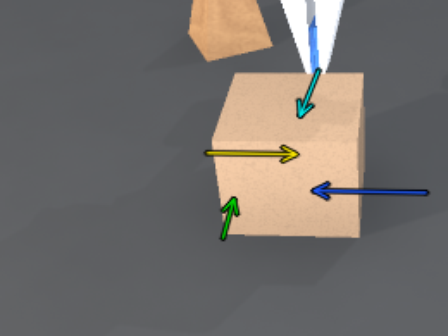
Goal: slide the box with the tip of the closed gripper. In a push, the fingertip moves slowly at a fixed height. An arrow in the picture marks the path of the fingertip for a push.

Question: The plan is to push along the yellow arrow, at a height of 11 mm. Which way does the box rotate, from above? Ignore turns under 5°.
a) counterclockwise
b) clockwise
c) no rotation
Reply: b

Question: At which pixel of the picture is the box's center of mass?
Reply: (295, 152)

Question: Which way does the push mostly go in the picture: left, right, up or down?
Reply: right
